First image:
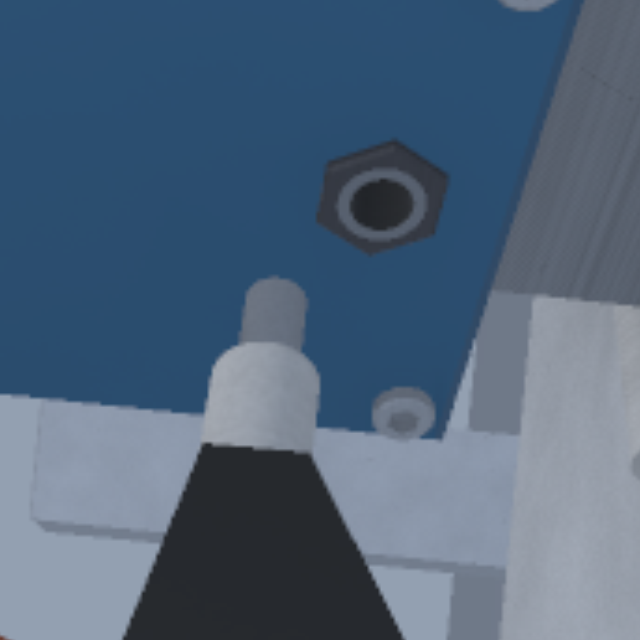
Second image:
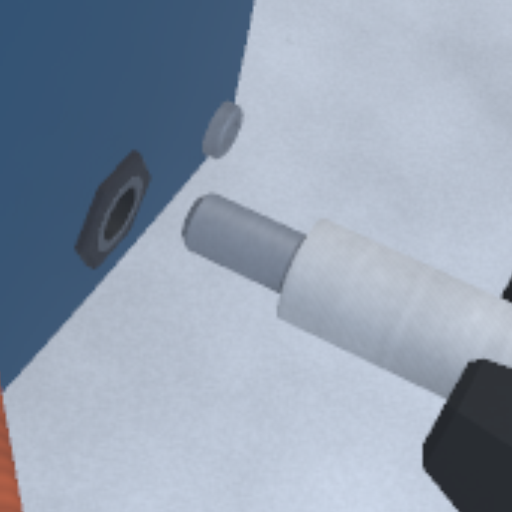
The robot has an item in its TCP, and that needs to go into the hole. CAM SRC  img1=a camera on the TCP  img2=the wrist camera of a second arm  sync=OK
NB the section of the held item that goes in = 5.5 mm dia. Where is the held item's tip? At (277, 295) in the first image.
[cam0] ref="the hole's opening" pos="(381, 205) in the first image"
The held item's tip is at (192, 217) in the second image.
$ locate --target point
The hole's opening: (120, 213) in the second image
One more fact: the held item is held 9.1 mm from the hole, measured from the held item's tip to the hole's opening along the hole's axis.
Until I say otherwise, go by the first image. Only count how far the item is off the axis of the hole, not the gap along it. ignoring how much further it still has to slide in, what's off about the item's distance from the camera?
it's too far
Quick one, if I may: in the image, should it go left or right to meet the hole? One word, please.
right
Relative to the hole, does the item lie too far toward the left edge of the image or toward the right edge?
It lies too far toward the left edge.
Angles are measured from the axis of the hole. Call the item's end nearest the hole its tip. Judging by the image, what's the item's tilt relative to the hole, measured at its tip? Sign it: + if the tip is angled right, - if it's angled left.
3.8°
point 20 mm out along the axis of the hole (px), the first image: (385, 359)
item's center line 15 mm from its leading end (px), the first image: (261, 415)
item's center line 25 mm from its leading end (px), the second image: (448, 336)
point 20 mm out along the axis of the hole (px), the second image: (299, 309)
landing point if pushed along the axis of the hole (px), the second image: (107, 172)
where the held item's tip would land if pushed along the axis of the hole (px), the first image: (279, 229)
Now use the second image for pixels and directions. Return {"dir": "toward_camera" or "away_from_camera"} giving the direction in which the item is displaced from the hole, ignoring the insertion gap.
{"dir": "toward_camera"}
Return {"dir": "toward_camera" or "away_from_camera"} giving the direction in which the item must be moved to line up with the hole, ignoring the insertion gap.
{"dir": "away_from_camera"}
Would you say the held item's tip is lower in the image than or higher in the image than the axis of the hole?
higher
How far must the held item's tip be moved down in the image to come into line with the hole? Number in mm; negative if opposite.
3
